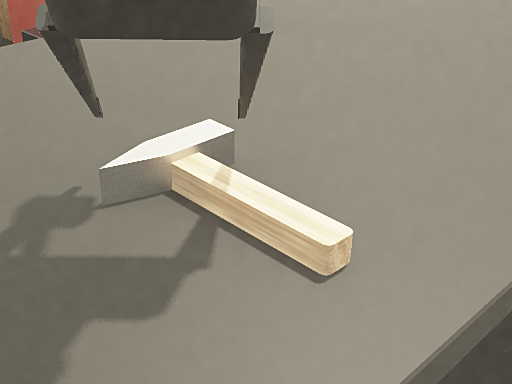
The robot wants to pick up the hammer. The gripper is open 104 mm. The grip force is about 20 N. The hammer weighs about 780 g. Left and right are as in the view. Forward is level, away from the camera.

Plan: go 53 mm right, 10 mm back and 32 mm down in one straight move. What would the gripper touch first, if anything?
The hammer
